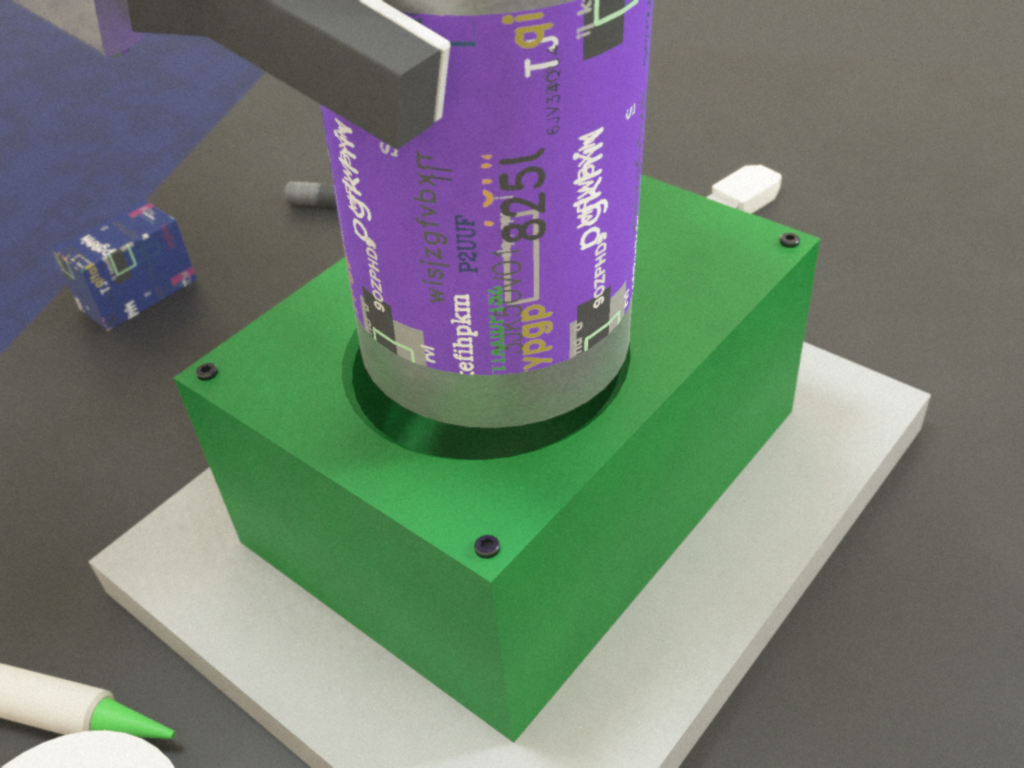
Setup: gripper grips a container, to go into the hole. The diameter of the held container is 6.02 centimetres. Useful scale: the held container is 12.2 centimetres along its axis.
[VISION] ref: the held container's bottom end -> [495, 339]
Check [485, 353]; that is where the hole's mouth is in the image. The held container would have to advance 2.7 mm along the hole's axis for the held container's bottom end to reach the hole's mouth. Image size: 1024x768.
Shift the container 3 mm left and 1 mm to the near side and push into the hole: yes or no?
No. Tilt the container's rear end 3 degrees left, pivoting on its bottom. Then make that move, and guide it straight in.

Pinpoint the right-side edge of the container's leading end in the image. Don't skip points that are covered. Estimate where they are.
[618, 329]

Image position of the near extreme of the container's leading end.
[505, 426]

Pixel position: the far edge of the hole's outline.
[476, 270]

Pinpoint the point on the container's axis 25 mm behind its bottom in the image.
[490, 248]

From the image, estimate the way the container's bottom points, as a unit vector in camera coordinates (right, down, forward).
[0.02, 0.73, 0.68]

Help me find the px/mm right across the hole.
4.4

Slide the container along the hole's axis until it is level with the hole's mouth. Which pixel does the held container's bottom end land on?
[496, 347]

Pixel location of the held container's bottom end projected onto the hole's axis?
[484, 344]
